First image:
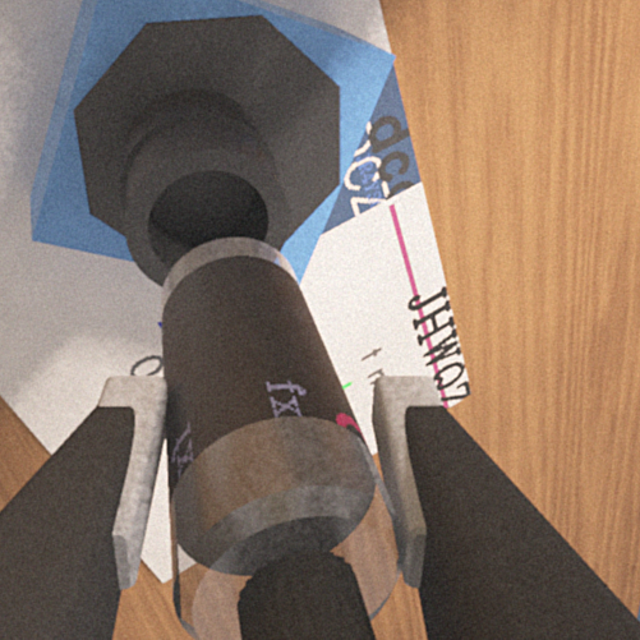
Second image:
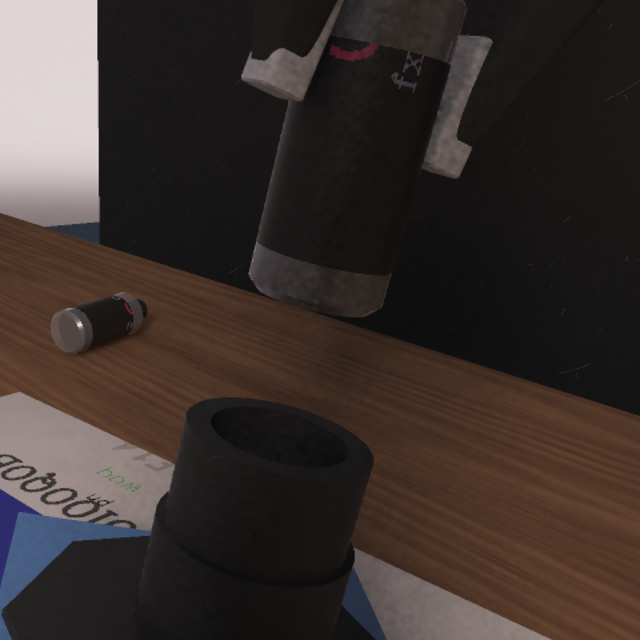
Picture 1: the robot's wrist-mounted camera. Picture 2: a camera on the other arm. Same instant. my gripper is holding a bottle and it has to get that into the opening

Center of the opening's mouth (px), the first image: x=209, y=226
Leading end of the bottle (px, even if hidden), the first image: x=229, y=292
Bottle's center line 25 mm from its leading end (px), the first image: x=248, y=376
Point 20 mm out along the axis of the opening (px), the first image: x=218, y=267
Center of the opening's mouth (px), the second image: x=279, y=435
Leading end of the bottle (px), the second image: x=312, y=298
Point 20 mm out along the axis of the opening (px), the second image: x=302, y=348
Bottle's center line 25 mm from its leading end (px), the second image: x=344, y=176
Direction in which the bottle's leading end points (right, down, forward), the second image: [-0.21, 0.93, 0.30]
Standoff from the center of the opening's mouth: 31 mm
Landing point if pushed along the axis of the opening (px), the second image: x=277, y=436
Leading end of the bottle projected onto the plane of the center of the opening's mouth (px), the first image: x=213, y=223
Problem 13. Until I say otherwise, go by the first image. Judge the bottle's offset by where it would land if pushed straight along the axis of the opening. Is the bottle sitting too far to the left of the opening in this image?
No
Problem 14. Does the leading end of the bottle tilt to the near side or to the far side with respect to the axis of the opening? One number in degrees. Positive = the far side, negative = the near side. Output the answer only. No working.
0
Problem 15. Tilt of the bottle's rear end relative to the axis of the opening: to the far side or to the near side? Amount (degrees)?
0°
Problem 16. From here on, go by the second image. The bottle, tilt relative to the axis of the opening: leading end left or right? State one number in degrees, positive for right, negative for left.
0
